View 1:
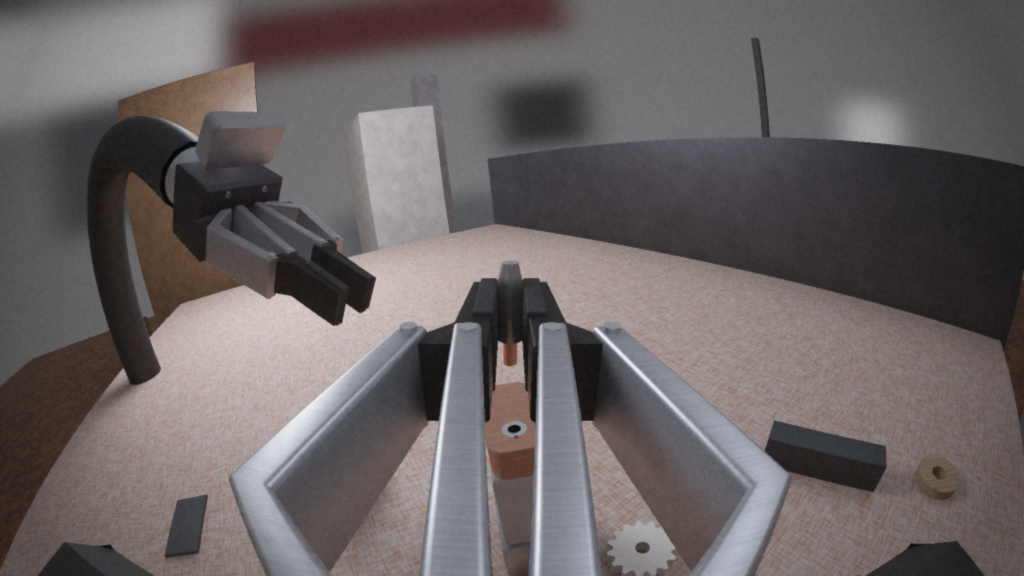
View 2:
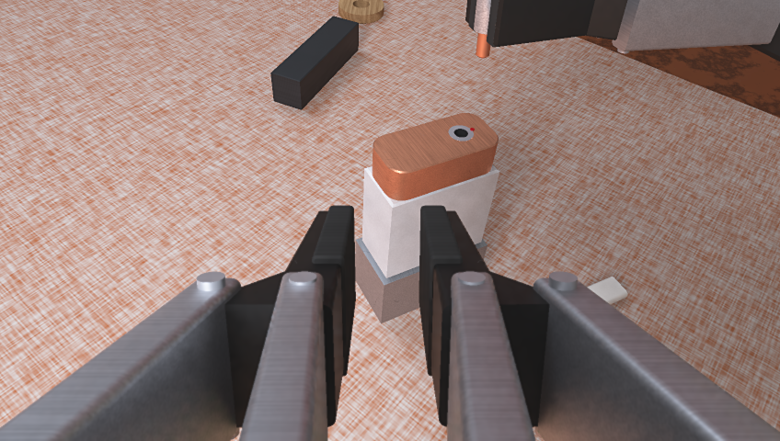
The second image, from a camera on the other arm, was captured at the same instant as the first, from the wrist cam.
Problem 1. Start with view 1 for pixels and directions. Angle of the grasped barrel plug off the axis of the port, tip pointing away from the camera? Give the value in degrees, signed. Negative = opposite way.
0.0
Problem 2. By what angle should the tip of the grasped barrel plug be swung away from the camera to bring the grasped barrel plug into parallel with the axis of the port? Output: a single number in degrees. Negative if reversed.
0.0
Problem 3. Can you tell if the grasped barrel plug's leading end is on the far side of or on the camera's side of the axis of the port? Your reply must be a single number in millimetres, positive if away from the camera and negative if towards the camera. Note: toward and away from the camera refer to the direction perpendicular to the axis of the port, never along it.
-5
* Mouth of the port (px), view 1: (514, 429)
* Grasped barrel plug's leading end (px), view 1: (510, 364)
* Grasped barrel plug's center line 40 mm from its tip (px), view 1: (510, 264)
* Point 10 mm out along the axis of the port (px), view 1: (511, 411)
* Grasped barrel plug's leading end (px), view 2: (482, 56)
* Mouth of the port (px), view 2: (461, 133)
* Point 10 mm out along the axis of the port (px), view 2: (464, 114)
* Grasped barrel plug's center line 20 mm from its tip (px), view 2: (488, 6)
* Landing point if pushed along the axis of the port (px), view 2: (468, 128)
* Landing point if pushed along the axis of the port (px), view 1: (519, 435)
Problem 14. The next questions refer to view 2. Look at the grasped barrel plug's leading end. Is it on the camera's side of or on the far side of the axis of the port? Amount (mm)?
Far side, 4 mm
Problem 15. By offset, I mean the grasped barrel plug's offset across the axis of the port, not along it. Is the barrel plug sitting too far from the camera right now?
Yes
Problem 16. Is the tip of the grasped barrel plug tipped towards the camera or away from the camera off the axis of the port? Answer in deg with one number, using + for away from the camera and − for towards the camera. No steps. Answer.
-5.2
